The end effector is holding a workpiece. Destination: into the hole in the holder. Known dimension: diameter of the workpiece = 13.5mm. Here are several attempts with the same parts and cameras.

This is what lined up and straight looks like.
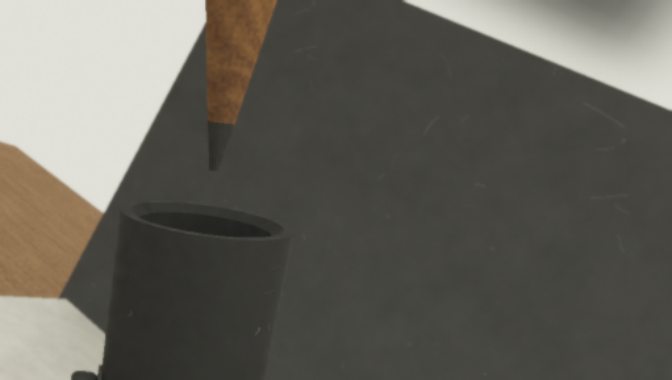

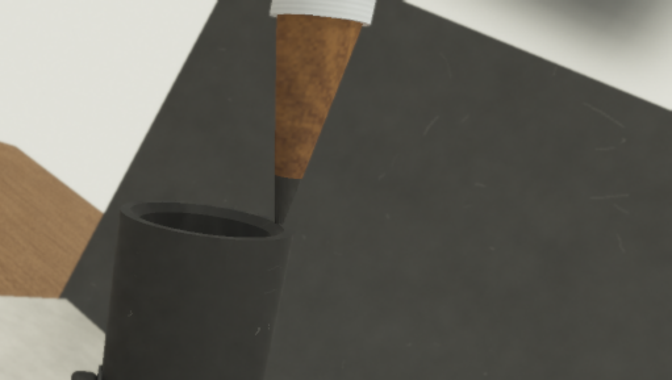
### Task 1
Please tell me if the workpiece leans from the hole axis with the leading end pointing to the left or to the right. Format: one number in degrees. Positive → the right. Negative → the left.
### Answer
-0.3
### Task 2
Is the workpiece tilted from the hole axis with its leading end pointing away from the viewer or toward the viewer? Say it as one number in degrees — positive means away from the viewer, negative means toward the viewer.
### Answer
0.5
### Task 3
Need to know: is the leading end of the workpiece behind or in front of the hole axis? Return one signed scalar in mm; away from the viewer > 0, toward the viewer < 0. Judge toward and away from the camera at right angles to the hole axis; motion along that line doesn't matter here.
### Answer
-1.0

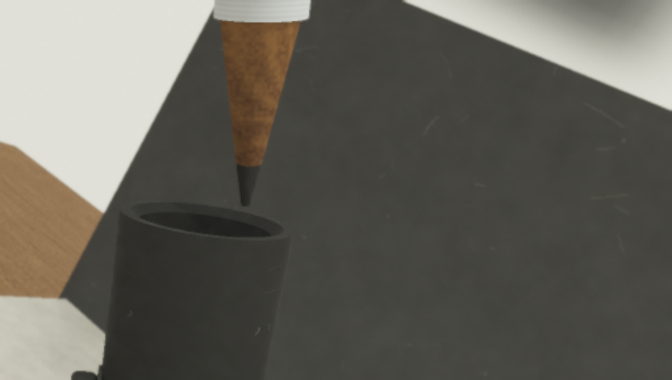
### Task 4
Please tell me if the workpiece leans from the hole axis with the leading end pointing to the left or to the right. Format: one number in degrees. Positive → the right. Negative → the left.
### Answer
5.2
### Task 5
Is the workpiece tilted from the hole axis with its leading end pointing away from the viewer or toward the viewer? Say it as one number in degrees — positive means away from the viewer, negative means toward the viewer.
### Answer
10.6
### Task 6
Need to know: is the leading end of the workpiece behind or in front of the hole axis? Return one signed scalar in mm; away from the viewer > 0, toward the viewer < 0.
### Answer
7.8

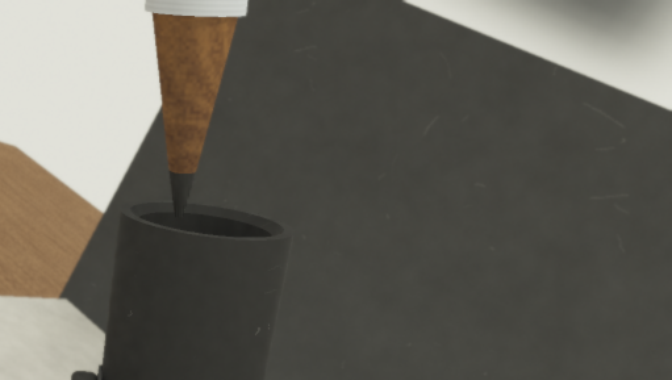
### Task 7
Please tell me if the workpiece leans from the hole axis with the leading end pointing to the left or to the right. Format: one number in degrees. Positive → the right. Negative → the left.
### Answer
3.3
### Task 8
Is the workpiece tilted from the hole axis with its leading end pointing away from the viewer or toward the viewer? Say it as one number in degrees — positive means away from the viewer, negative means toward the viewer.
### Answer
8.4
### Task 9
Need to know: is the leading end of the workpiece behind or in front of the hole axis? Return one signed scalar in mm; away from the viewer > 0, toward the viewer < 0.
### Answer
-2.6

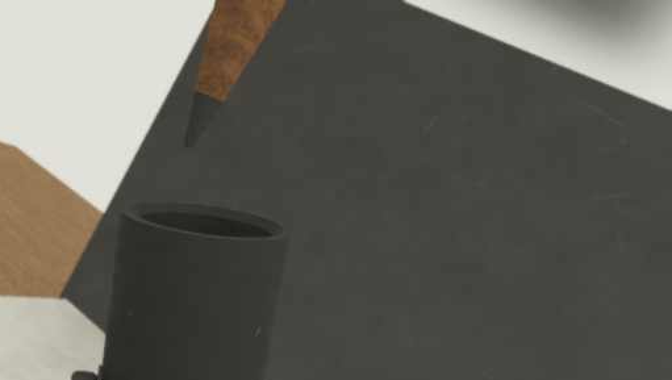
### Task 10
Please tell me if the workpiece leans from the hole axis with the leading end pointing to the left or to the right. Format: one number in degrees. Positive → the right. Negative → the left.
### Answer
-14.7
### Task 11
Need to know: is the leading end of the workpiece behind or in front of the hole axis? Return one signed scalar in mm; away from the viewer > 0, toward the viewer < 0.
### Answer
-11.0

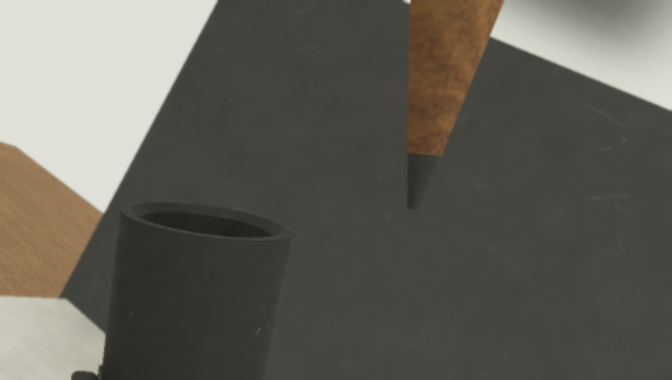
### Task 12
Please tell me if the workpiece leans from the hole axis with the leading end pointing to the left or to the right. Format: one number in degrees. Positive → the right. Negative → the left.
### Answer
2.0
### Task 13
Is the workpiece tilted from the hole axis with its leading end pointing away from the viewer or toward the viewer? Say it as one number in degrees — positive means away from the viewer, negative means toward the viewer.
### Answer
-2.5
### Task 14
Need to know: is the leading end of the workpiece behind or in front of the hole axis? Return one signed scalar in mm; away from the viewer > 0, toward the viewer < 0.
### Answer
-8.5

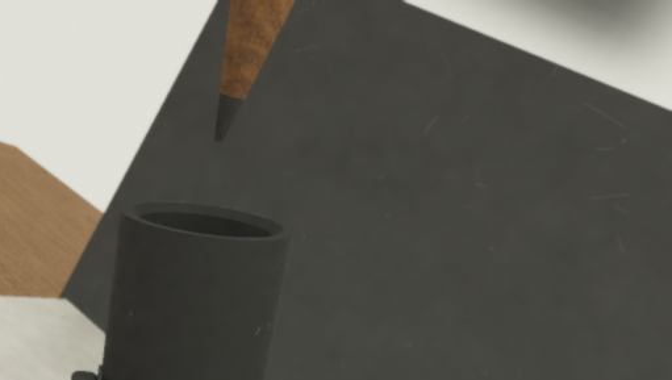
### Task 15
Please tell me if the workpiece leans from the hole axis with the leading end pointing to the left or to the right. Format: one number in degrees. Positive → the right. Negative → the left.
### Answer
-8.4
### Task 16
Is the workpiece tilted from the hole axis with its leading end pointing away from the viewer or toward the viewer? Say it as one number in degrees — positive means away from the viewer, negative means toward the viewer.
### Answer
4.7
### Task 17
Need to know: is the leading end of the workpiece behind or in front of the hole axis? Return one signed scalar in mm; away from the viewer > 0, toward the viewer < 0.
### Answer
6.2

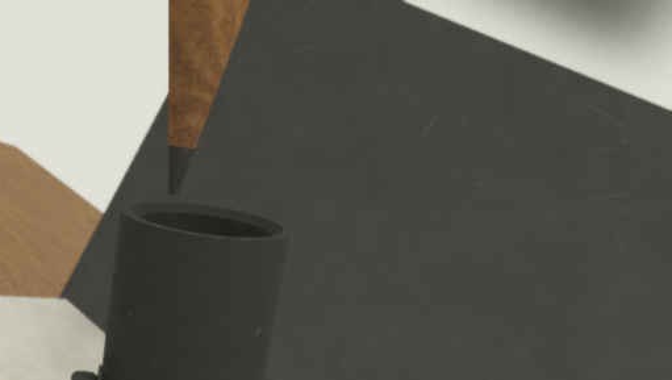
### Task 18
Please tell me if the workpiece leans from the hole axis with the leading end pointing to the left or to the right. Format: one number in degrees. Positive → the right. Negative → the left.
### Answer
-2.3
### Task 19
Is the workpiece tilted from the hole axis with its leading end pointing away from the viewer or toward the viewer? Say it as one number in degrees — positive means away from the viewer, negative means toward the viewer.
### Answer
0.2
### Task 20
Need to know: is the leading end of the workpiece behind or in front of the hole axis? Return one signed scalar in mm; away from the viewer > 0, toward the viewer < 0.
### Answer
-3.6
